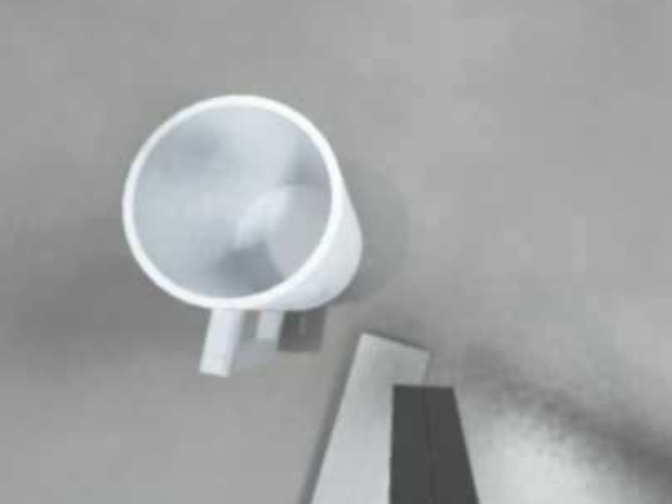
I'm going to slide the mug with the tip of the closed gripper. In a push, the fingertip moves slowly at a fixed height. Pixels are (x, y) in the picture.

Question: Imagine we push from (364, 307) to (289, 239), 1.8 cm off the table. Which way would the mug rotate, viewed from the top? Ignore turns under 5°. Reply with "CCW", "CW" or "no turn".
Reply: CCW
